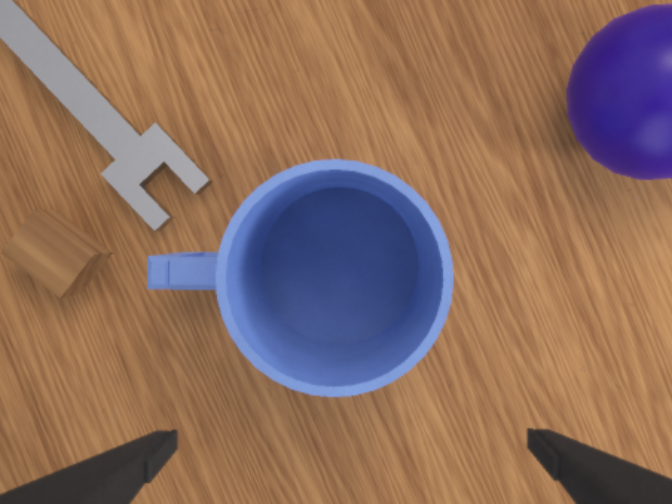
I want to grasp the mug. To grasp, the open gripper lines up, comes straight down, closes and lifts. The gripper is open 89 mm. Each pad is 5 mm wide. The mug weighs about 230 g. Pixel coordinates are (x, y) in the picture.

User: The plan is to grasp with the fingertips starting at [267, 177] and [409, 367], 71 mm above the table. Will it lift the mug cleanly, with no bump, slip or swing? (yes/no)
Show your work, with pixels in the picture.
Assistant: Way in: clear.
The fingers overlap it by 21 mm from their tips.
Width at the pads: 80 mm
Once gripped, the pads press on it head-on.
Weight: about 230 g
Center of mass: [324, 269], 7 mm horizontally from the middle of where it's gripped
The pads can hold that.
Answer: yes
